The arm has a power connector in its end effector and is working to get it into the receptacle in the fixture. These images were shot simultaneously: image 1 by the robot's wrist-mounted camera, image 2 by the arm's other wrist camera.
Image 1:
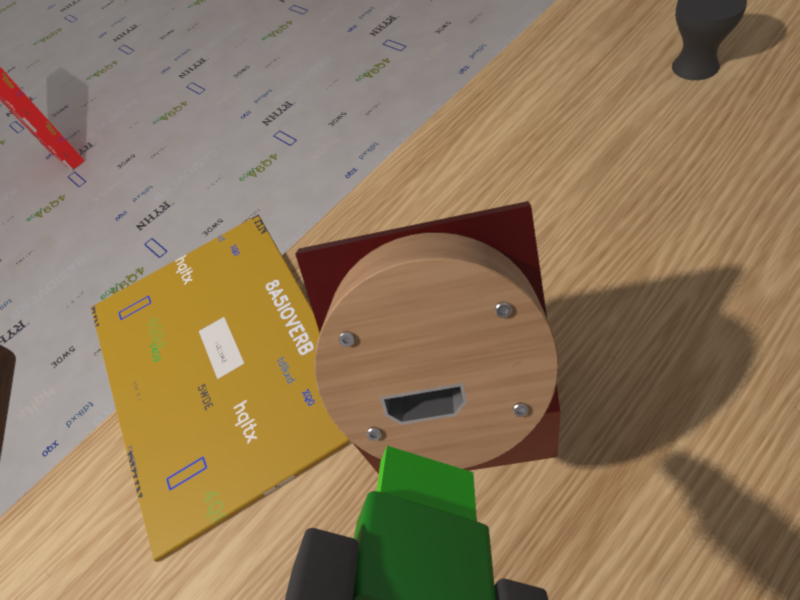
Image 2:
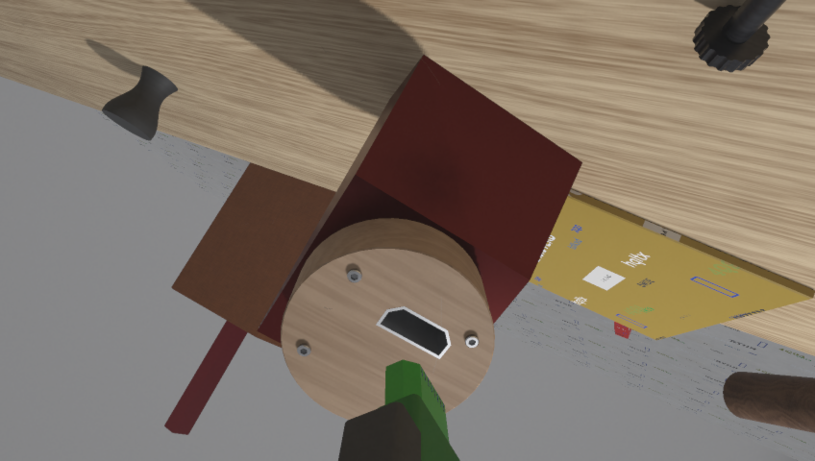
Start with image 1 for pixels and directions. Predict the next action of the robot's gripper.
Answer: Turn the power connector 31° anticlockwise, as seen from its rear end. Then push it straight in.
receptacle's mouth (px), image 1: [424, 405]
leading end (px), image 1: [424, 470]
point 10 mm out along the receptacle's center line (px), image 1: [424, 425]
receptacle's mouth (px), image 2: [417, 330]
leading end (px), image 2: [418, 389]
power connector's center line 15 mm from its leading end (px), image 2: [420, 430]
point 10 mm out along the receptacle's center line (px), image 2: [417, 348]
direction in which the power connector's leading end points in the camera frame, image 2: [-0.02, -0.40, 0.92]
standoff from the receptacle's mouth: 29 mm
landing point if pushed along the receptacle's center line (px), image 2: [417, 330]
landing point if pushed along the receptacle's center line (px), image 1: [425, 405]
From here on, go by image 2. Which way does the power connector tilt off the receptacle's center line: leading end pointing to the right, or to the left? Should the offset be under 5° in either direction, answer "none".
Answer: none
